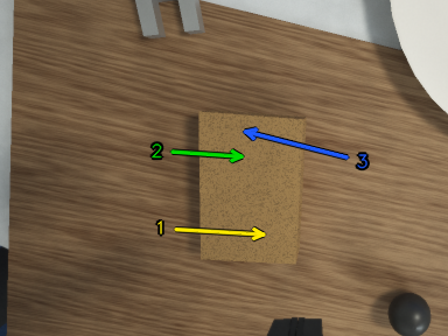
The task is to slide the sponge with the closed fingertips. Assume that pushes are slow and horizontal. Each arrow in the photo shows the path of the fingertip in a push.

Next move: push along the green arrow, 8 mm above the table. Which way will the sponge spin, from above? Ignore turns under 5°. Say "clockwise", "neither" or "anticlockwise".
clockwise
